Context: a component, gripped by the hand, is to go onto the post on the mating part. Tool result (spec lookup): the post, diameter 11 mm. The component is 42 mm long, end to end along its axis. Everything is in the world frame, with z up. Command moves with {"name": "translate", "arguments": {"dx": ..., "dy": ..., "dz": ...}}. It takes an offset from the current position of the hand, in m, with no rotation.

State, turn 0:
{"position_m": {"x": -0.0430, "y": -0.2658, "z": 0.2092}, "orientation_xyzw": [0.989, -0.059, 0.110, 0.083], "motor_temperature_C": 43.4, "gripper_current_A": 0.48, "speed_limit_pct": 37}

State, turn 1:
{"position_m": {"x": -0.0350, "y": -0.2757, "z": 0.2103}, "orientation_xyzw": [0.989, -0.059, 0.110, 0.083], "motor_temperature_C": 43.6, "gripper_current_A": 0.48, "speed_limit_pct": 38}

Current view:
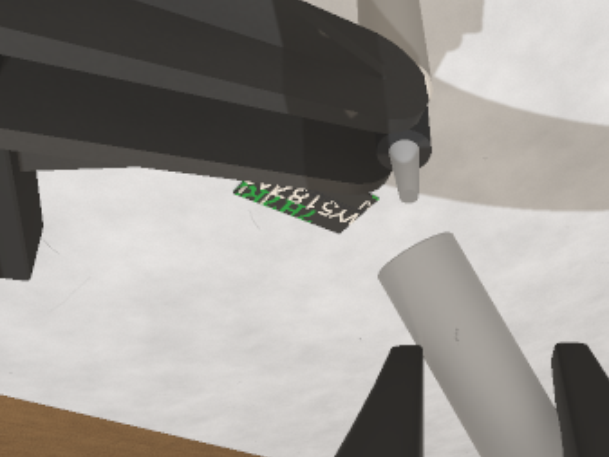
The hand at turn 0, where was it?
{"x": -0.0430, "y": -0.2658, "z": 0.2092}
